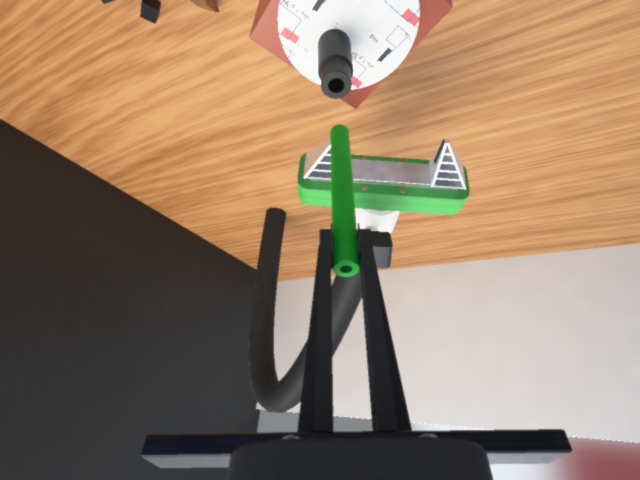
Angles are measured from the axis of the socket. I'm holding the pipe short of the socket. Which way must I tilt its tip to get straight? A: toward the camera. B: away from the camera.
A
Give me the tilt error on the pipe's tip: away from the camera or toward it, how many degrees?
Away from the camera, 7°
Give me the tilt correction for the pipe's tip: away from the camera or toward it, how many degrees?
Toward the camera, 7°
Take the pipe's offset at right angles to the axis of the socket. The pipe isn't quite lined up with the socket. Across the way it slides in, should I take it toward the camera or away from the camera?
away
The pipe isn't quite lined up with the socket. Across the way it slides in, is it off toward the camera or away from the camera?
toward
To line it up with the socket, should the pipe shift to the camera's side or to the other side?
the other side
